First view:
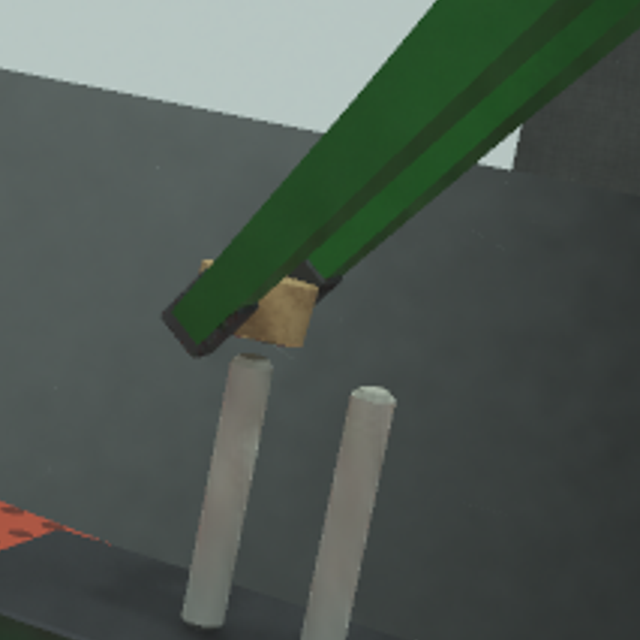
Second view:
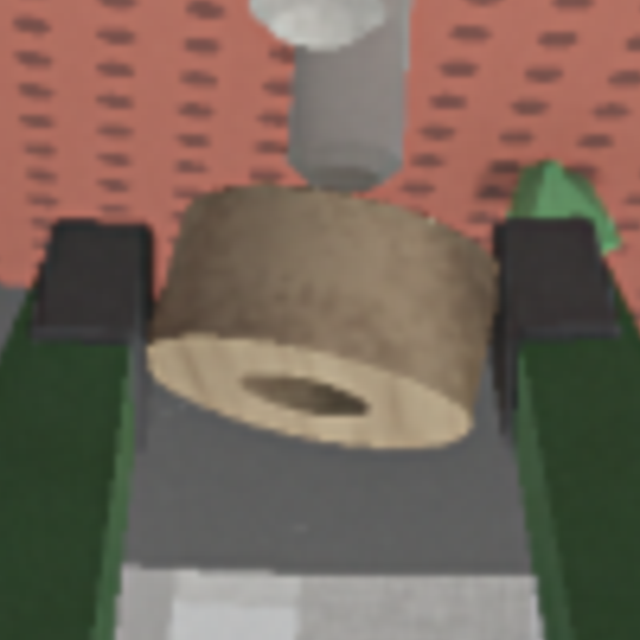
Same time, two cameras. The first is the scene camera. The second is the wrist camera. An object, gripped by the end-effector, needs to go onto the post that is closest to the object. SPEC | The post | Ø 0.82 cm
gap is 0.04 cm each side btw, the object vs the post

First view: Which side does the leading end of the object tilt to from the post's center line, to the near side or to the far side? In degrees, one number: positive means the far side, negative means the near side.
-8
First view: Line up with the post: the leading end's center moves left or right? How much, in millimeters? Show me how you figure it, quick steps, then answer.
Leading end at (244, 332), post at (253, 357)
Gap along the axis ≈ 4.2 mm
Pushed straight on, it lands at (240, 353)
Its miss has a component of 13.8 px left
Scale that way ≈ 5.33 px/mm
Offset = 13.8 / 5.33 = 2.6 mm
So: Right, 2.6 mm
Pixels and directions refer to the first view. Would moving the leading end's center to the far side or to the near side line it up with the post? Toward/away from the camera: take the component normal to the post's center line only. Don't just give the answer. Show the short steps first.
The first view: leading end at (244, 332), post at (253, 357)
The second view: leading end at (342, 247), post at (342, 179)
Let g be the gap along the axis, d the offset away from the first view's camera, and s the offset to the right in the first view
s ≈ -2.6 mm
In the first view it looks 4.3 mm out along the axis: 0.97 g + 0.23 d = 4.3
In the second view it looks 0.3 mm across the axis (right is positive): -0.88 d - 0.48 s = 0.3
Solving: g = 4.2 mm, d = 1.1 mm
So: Near side
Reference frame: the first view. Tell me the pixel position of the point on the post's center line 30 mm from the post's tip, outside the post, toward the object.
(283, 204)
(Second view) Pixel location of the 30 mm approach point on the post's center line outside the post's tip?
(311, 588)
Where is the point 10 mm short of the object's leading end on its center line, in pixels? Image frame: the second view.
(309, 375)
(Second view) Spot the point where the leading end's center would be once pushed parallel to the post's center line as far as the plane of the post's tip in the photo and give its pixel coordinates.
(346, 193)
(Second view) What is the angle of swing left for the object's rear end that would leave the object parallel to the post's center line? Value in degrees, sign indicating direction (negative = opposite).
-9
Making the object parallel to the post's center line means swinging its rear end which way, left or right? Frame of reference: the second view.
Right
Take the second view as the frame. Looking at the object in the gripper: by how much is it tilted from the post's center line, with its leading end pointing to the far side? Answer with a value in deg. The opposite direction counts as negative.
0
